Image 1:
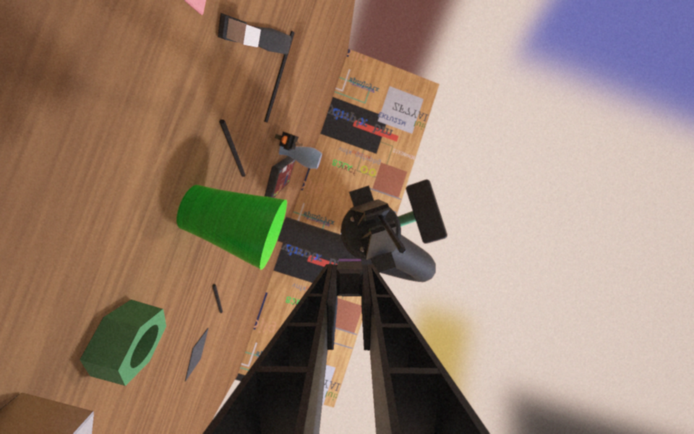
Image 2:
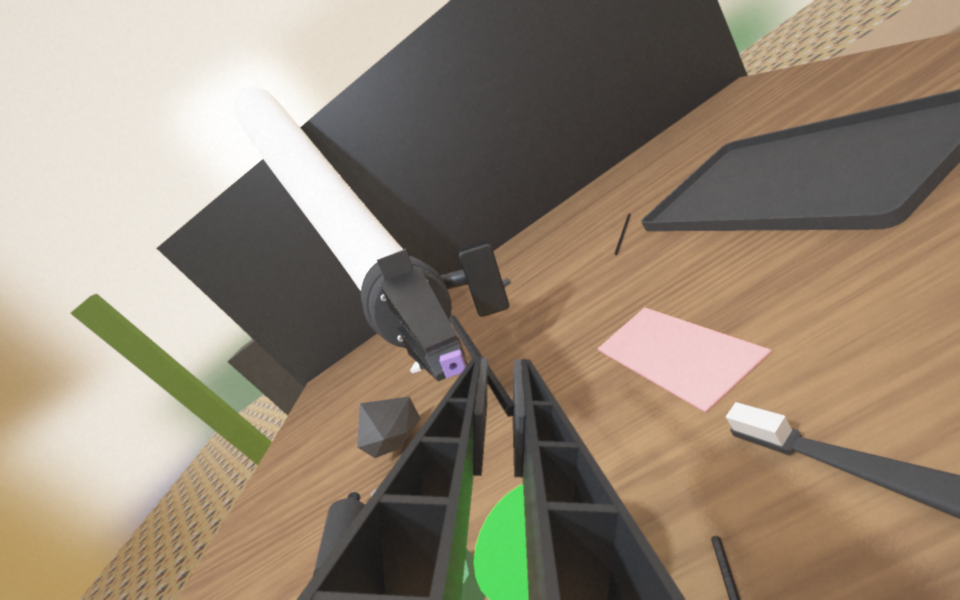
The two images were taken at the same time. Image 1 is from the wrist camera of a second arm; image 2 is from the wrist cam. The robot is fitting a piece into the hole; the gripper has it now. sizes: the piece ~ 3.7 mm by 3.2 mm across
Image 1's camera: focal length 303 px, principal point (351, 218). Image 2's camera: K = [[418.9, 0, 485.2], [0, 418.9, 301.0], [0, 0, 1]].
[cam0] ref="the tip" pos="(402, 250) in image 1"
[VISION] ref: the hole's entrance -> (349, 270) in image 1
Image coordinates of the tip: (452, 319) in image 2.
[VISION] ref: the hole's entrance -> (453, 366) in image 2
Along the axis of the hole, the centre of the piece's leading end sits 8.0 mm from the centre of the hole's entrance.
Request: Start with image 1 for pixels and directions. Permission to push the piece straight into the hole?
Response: Not yet. Swing the piece's rear end 9° toward the bottom of the picture, pivoting on its tip. Roll it 19° anticlockwise, as seen from its rear end. Shift the piece 0.0249 m to the left and 0.0079 m toward the bottom of the picture. Then slide it straight in.
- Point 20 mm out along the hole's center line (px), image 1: (349, 261)
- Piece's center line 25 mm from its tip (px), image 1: (393, 236)
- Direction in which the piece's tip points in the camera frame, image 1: [0.03, 0.20, -0.98]
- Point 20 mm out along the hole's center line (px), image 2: (454, 386)
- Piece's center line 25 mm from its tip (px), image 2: (464, 337)
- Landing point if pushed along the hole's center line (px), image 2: (452, 313)
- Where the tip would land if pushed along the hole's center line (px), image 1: (405, 252)
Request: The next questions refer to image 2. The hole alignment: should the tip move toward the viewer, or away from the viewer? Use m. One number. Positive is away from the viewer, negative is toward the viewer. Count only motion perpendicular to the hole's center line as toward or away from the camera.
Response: 0.0261
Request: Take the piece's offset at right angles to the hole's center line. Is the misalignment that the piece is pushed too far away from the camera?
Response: No
